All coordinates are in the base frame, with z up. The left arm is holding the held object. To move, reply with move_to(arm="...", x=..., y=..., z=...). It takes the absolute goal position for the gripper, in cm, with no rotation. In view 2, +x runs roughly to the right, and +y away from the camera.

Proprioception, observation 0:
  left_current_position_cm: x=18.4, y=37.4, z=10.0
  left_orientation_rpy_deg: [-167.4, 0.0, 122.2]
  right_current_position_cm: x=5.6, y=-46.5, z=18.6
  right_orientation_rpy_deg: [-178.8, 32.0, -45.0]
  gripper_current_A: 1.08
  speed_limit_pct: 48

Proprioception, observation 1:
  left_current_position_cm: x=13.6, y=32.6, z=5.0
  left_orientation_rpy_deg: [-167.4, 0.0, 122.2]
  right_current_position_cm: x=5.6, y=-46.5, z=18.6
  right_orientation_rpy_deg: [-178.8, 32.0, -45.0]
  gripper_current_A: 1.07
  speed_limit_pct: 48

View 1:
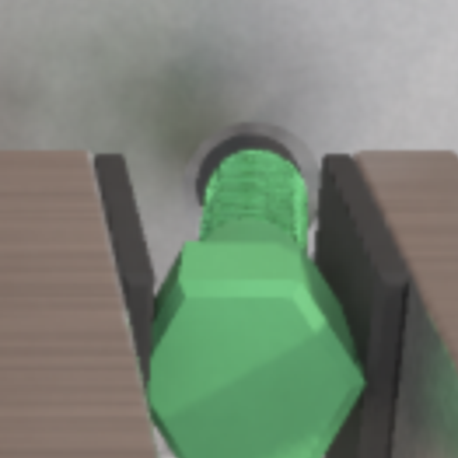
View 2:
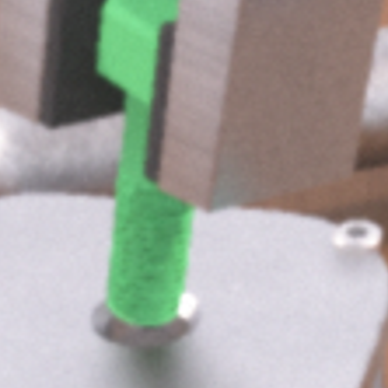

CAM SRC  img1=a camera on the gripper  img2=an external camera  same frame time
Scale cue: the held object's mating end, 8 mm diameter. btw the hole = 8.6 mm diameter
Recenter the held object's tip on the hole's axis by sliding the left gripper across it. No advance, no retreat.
move_to(arm="left", x=13.6, y=32.6, z=5.0)
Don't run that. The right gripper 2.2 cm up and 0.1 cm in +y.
move_to(arm="right", x=5.6, y=-46.4, z=20.8)
